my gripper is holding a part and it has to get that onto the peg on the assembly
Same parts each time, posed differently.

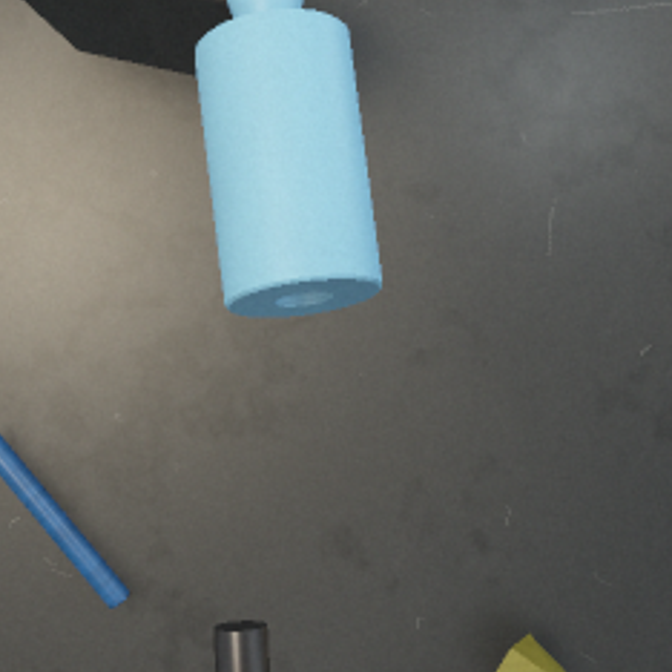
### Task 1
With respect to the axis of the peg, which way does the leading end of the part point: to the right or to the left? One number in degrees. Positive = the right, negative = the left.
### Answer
4
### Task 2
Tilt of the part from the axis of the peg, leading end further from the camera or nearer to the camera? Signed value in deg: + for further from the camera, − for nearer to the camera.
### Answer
-7
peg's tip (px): [240, 626]
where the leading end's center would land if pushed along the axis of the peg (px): [319, 622]

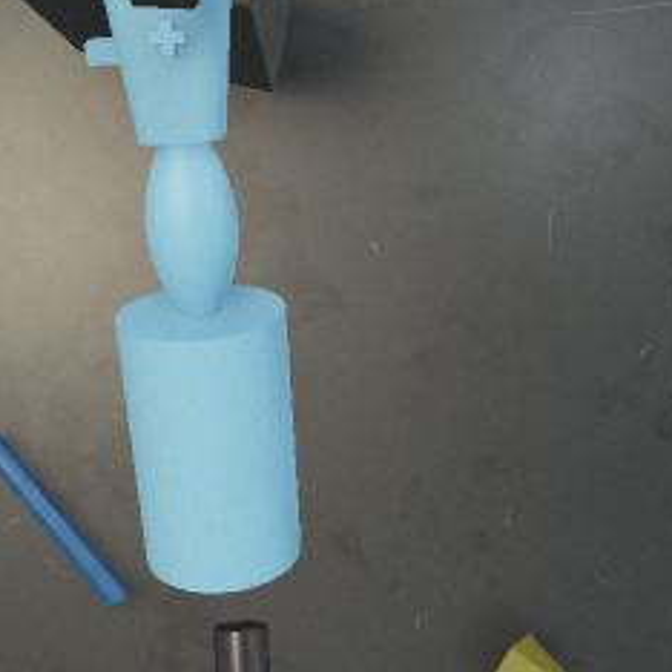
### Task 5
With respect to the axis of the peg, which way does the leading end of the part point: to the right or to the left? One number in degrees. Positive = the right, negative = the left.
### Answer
2
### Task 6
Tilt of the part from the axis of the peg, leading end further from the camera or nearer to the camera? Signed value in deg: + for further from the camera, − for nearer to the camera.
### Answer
24
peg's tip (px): [240, 626]
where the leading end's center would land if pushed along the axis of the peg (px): [227, 621]
